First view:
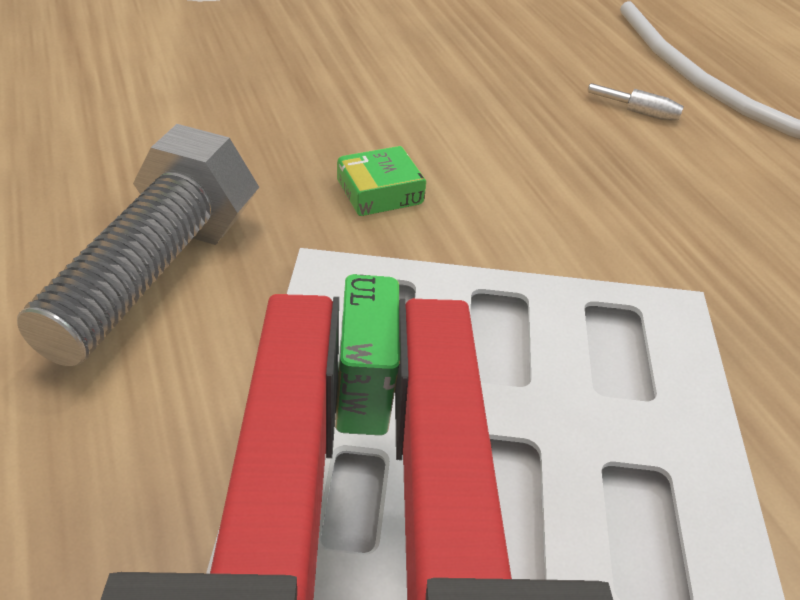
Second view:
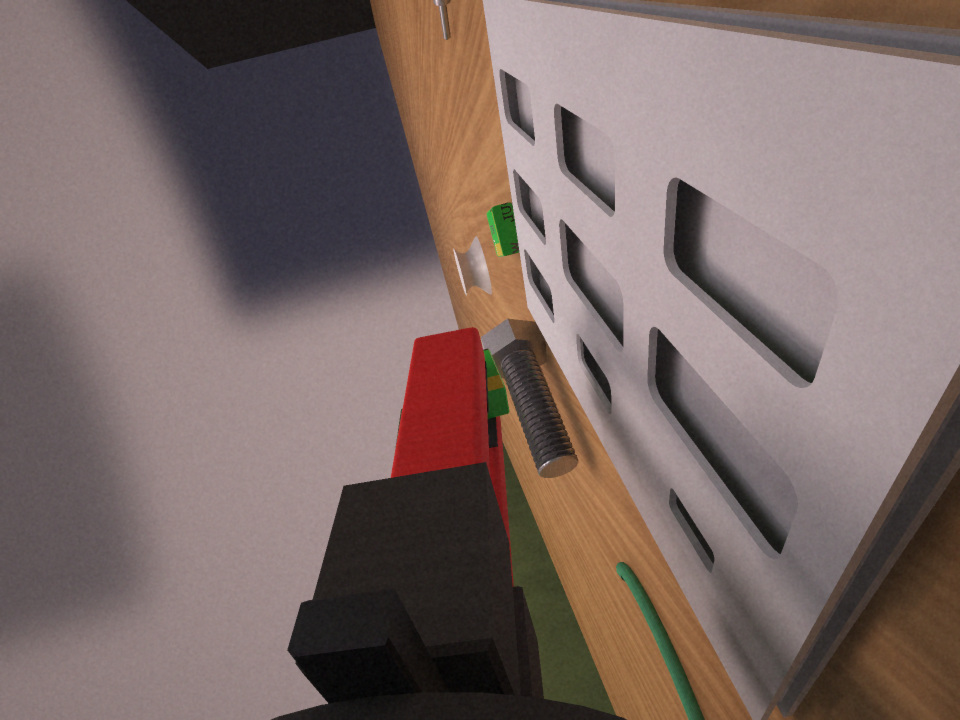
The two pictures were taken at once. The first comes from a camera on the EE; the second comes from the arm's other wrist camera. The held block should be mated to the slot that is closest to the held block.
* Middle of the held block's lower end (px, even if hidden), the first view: x=363, y=387
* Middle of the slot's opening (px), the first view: x=354, y=496
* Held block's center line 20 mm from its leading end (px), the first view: x=370, y=321
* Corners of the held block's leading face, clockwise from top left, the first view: x=341, y=344, x=387, y=347, x=386, y=435, x=336, y=432
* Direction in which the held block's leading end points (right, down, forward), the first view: [-0.11, 0.71, 0.69]
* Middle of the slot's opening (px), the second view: x=592, y=372
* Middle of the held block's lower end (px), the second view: x=498, y=379
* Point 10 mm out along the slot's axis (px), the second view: x=561, y=381
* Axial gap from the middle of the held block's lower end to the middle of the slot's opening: 28 mm
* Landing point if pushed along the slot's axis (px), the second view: x=582, y=355
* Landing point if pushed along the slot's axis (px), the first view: x=359, y=464
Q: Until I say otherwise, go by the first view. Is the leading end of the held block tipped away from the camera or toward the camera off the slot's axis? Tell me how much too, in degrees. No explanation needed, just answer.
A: 0°
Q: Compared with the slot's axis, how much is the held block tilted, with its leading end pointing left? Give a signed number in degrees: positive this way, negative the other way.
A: 3
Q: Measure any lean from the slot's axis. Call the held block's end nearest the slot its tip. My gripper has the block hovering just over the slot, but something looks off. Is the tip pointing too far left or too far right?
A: Too far left.
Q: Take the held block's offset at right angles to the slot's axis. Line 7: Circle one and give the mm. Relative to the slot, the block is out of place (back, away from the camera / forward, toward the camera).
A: Back, away from the camera, 9 mm
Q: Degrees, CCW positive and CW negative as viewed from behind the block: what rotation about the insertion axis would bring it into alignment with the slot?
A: -6°
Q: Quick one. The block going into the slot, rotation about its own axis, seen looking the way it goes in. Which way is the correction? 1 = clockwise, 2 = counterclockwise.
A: 1
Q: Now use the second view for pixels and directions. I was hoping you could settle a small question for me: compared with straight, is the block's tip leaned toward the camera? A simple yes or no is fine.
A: No
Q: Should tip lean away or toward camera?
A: toward
